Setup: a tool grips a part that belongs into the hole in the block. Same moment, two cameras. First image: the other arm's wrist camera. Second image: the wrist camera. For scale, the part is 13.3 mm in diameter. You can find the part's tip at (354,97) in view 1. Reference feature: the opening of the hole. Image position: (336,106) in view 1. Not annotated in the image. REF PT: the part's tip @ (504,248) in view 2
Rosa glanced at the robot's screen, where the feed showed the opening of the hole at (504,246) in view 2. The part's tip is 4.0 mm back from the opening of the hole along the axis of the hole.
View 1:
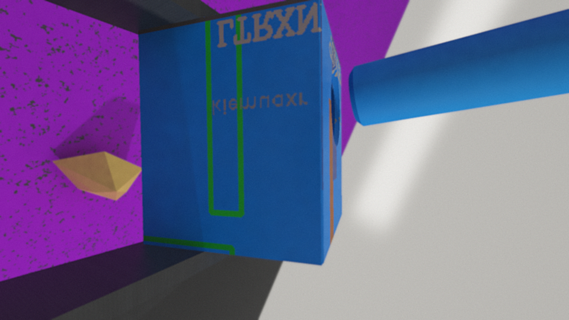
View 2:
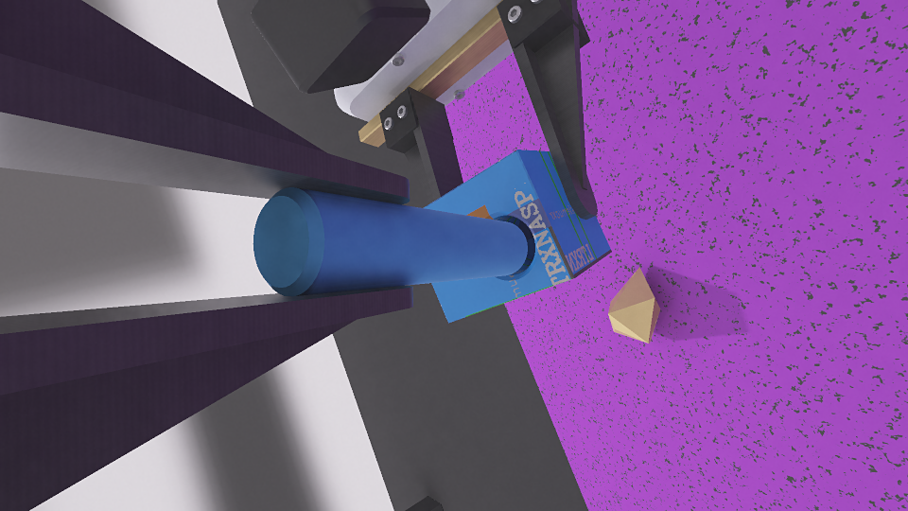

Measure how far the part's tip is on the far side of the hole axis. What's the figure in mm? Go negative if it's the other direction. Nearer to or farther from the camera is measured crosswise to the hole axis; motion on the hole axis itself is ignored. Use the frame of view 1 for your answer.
1.0
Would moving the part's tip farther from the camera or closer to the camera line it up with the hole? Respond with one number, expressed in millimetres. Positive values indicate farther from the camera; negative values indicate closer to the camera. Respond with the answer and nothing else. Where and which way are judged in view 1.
-1.0
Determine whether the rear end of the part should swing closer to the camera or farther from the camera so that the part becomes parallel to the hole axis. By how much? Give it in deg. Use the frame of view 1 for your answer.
8° farther
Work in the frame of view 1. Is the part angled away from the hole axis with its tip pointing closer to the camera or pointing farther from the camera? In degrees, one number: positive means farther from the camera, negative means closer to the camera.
8
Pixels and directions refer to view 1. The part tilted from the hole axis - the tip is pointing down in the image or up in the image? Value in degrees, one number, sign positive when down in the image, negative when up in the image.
8
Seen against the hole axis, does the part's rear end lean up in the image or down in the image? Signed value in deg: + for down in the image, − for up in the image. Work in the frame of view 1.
-8
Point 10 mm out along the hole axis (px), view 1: (383,103)
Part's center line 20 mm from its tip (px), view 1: (460,75)
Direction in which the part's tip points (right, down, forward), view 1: [-0.89, 0.11, 0.45]
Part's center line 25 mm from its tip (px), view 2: (448,247)
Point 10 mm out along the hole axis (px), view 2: (485,253)
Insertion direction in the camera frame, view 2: [0.56, -0.18, 0.80]
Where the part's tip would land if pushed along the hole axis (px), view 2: (511,246)
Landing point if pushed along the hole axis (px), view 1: (336,99)
